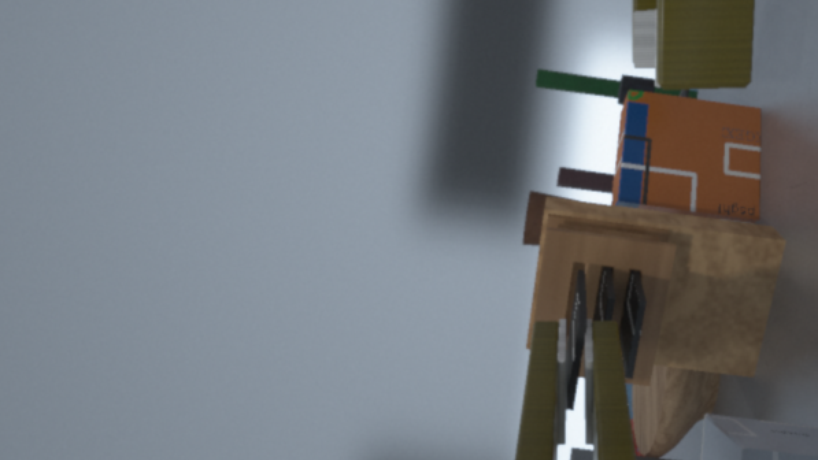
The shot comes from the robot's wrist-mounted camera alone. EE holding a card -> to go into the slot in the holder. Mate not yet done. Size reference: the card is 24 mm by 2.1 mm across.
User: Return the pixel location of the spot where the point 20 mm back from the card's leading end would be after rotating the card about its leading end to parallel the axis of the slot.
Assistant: (576, 342)

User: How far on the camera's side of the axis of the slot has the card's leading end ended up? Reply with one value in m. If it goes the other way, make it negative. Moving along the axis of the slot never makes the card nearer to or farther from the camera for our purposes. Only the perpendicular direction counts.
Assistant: 0.0015

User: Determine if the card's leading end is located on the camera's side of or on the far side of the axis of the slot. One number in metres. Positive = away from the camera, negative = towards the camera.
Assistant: -0.0015

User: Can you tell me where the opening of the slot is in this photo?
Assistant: (574, 301)

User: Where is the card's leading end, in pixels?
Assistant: (576, 306)

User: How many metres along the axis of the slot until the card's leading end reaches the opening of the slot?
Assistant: 0.0065 m

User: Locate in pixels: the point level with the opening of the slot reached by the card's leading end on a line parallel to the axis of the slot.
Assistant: (576, 297)

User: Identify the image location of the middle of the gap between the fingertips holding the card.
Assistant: (575, 357)

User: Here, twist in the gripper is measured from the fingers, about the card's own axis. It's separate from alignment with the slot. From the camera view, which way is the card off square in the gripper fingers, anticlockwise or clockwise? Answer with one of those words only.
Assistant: clockwise

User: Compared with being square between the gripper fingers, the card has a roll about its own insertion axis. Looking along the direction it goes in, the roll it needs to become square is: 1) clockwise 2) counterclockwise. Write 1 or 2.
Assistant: 2
